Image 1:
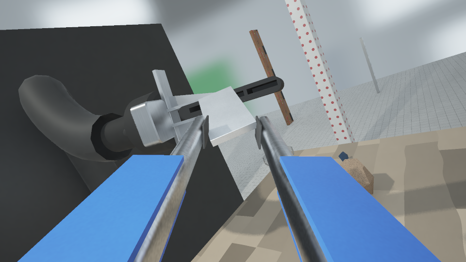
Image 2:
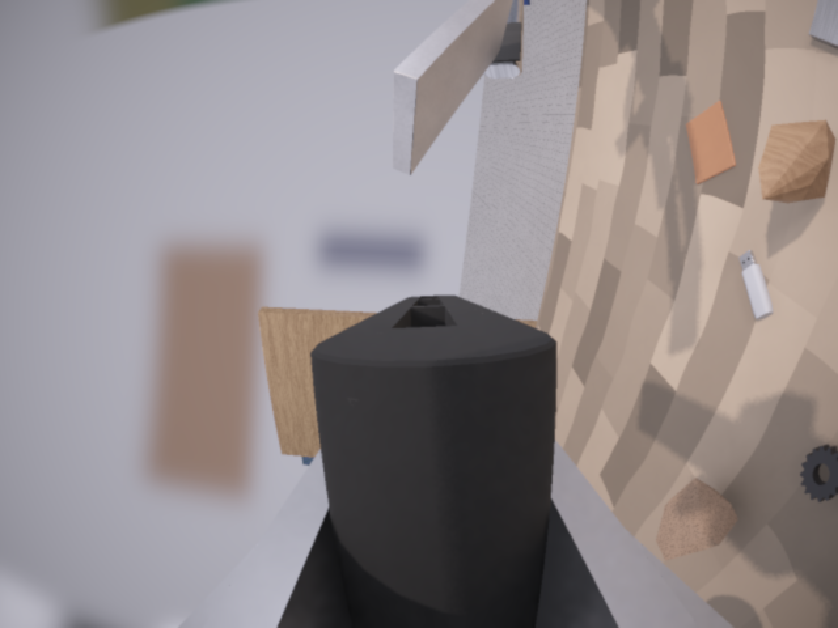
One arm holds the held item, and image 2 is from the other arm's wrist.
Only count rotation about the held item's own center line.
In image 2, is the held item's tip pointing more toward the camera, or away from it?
Toward
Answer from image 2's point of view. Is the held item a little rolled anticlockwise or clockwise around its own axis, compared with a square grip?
Clockwise
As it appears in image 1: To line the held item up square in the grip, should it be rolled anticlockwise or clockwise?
Clockwise
